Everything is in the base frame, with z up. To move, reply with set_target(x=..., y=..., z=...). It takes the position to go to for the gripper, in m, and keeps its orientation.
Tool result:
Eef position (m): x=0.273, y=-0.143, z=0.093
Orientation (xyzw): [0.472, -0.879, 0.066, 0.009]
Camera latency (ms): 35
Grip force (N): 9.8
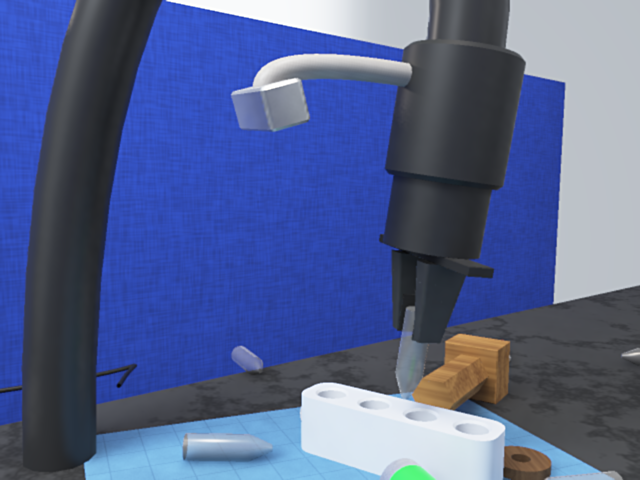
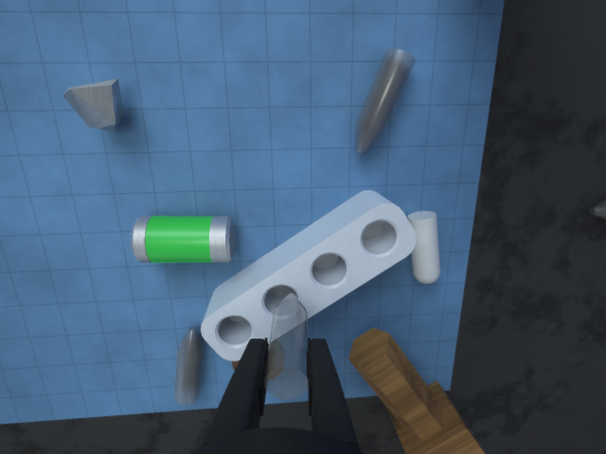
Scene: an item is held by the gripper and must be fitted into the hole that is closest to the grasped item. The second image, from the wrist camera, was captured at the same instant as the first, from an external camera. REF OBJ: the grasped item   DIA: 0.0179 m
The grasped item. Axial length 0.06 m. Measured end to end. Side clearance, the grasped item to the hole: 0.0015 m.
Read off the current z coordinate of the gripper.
0.093 m
